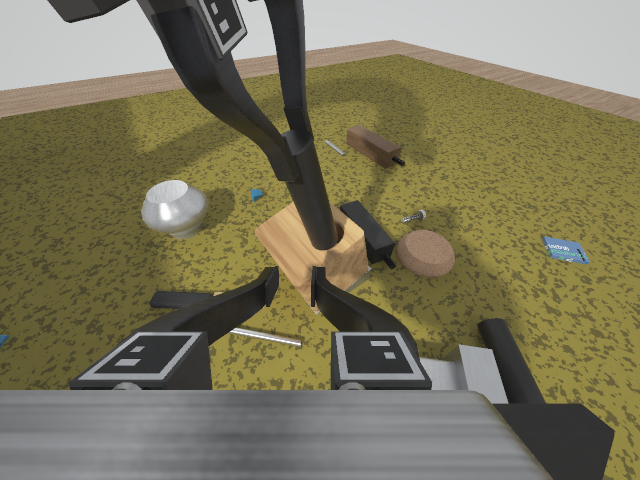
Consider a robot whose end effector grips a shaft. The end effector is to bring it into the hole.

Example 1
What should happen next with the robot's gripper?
Shift the shaft 5.9 mm to the right and 8.0 mm further from the camera. Then guide it straight in.
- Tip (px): (324, 238)
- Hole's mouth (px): (329, 232)
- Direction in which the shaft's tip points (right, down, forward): [0.20, 0.54, 0.81]
